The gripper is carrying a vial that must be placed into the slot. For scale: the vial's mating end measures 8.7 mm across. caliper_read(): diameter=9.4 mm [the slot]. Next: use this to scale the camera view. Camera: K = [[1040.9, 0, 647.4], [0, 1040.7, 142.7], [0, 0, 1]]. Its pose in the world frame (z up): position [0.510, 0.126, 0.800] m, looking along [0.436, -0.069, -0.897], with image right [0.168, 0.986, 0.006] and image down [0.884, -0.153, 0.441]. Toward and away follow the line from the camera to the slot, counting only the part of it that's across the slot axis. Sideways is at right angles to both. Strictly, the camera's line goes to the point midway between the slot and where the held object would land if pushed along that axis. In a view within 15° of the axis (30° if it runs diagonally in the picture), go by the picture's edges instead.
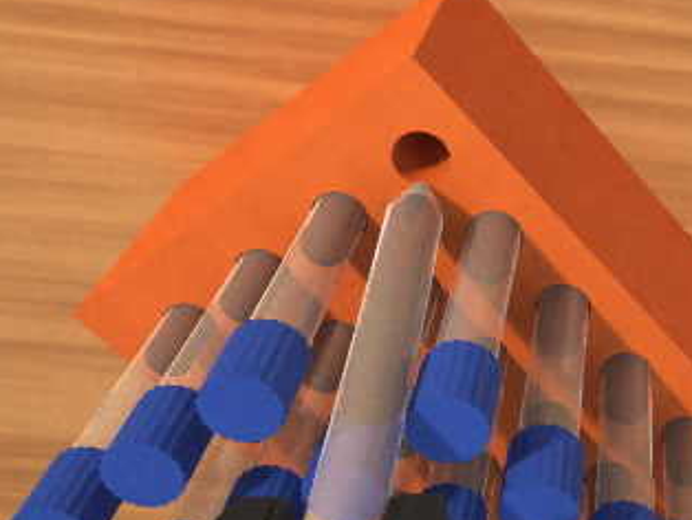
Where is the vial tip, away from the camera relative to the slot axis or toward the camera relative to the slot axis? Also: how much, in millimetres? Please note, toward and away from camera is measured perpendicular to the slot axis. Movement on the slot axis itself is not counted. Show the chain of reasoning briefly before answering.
Tip at (421, 186), slot at (420, 158)
Gap along the axis ≈ 0.3 mm
Pushed straight in, it lands at (422, 186)
Its miss has a component of 25.8 px away from the camera
Scale that way ≈ 5.44 px/mm
Offset = 25.8 / 5.44 = 4.7 mm
Answer: away, 4.7 mm
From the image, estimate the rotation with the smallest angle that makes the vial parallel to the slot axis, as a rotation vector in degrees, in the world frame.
[1, -7, 0]
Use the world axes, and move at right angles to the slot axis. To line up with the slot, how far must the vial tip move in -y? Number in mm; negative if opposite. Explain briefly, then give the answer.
Move right ≈ -1.8 mm, along [0.56, 0.83, 0.00]
Move away from the camera ≈ -4.7 mm, along [0.83, -0.56, 0.00]
y: -1.8 × 0.83 + -4.7 × -0.56 = 1.1 mm
Answer: -1.1
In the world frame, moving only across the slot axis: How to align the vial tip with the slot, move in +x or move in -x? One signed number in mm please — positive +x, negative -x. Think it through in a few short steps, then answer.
Move right ≈ -1.8 mm, along [0.56, 0.83, 0.00]
Move away from the camera ≈ -4.7 mm, along [0.83, -0.56, 0.00]
x: -1.8 × 0.56 + -4.7 × 0.83 = -4.9 mm
Answer: -4.9
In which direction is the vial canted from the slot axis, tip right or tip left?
left
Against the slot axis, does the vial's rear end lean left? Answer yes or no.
no
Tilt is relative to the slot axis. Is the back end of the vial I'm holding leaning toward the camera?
No.
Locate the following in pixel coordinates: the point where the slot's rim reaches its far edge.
(411, 181)
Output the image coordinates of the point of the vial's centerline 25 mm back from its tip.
(398, 289)
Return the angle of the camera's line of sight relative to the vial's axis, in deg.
36 degrees
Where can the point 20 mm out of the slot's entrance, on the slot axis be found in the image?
(394, 222)
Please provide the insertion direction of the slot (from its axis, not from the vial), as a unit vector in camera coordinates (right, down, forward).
[-0.01, -0.44, 0.90]
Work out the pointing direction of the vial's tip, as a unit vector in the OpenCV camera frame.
[-0.05, -0.54, 0.84]
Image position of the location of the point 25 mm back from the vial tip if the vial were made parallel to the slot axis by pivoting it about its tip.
(387, 272)
